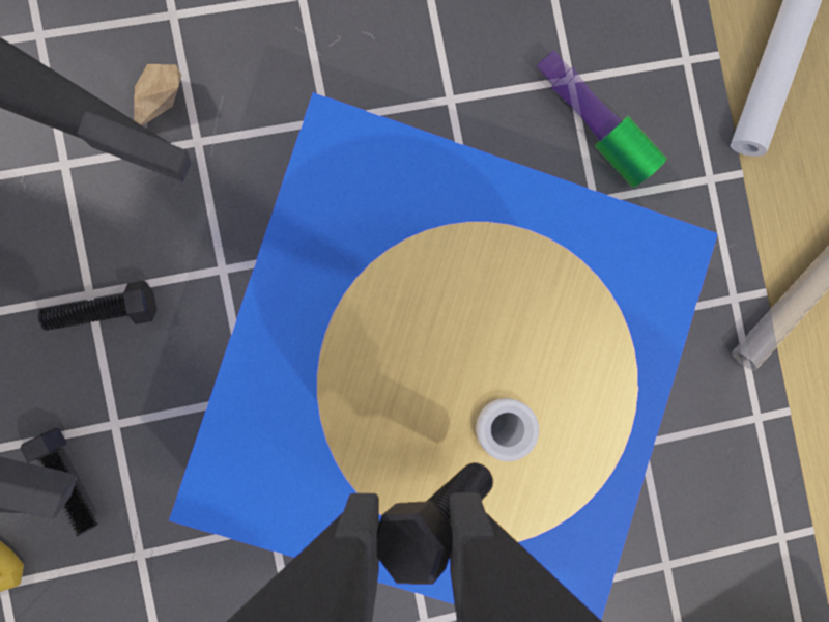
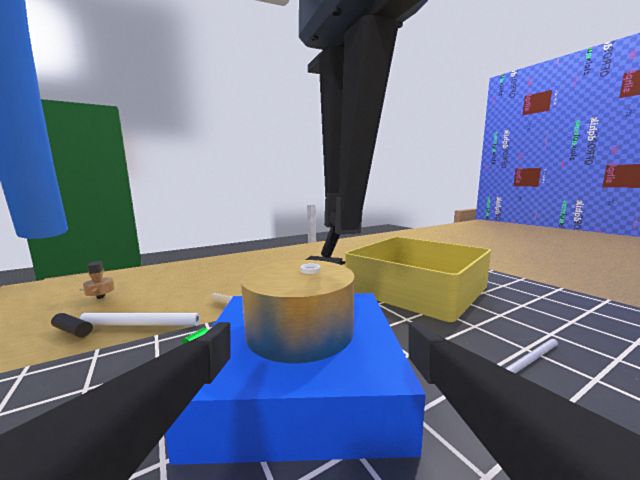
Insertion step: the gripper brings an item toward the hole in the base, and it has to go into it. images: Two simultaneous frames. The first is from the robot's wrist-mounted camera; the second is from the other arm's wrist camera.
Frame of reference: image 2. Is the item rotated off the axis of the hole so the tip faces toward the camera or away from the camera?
Away

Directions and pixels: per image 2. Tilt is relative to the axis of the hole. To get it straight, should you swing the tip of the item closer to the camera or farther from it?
closer

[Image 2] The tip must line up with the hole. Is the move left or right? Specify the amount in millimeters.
Left, 11 mm

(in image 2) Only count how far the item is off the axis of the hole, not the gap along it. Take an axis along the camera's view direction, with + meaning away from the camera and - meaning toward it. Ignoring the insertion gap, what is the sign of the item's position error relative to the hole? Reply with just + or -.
-

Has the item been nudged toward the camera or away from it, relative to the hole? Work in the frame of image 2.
Toward it

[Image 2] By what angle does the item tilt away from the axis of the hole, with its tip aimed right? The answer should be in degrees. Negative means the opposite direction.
-17

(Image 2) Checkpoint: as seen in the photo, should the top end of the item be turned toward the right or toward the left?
left
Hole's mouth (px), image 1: (509,430)
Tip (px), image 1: (477,478)
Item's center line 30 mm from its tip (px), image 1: (419,536)
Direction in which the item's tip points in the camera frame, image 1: [0.43, -0.11, 0.89]
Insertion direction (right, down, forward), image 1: [-0.09, 0.02, 1.00]
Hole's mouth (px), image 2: (310,266)
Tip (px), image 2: (325,254)
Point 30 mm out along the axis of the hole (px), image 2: (309,225)
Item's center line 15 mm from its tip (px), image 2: (332,238)
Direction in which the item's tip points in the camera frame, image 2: [-0.28, 0.74, 0.61]
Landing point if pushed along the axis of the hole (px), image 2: (326,268)
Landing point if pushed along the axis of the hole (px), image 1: (469,468)
